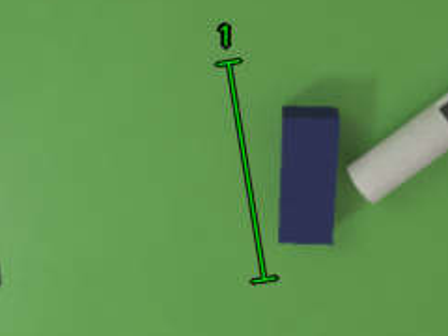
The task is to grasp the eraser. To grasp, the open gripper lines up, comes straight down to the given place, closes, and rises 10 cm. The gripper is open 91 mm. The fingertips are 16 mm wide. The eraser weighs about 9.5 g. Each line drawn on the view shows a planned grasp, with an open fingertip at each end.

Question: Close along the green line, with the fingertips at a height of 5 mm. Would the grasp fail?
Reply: Yes.
